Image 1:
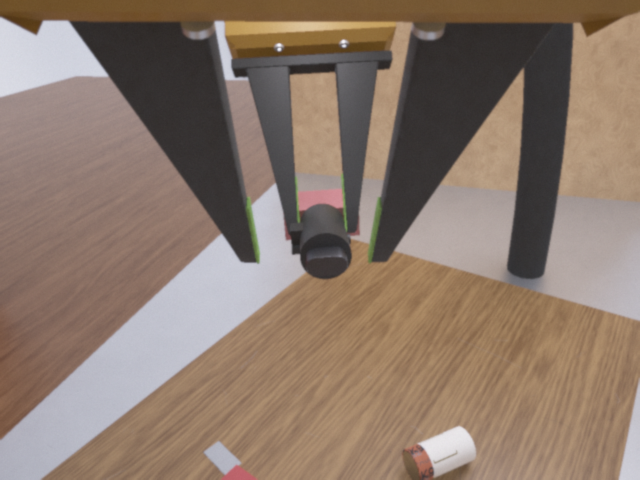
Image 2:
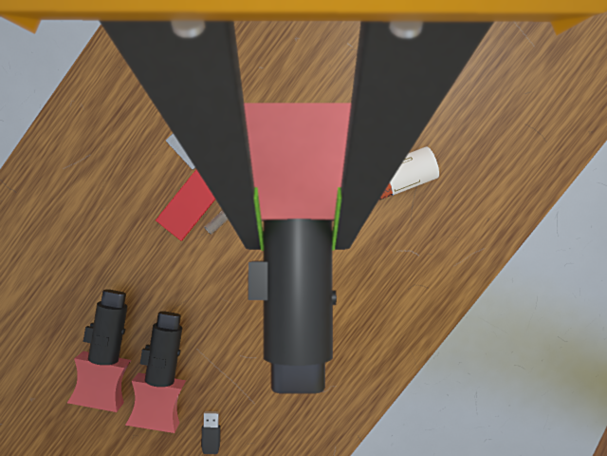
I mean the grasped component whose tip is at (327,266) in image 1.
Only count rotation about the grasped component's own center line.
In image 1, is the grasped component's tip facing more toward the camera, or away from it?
toward
